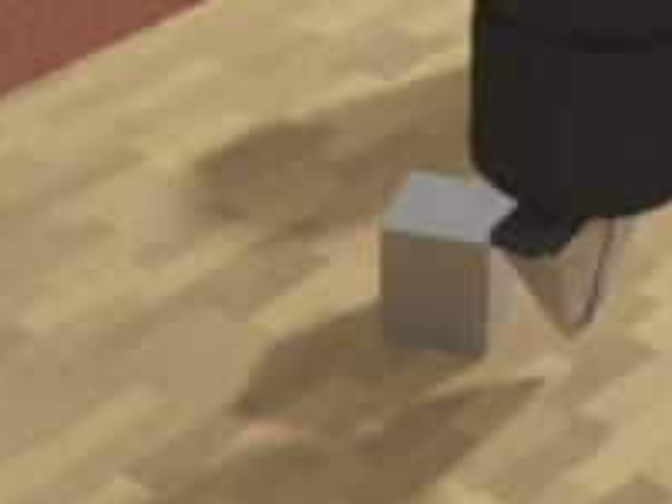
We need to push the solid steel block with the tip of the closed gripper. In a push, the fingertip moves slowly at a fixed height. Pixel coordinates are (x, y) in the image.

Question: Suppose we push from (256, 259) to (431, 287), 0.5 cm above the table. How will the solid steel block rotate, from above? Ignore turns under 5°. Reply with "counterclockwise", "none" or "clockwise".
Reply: clockwise
